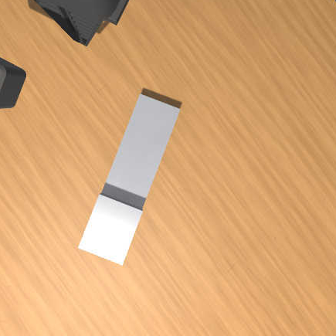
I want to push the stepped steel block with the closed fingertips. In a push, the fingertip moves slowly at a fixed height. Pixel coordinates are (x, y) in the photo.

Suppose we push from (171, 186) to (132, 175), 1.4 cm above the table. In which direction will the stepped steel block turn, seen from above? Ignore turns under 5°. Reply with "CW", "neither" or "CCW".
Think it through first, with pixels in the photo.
In the photo, it goes mostly left.
The center of mass is at (126, 188).
The push's line passes above the center of mass.
Pushing left, above the center of mass, turns it counterclockwise.
Answer: CCW
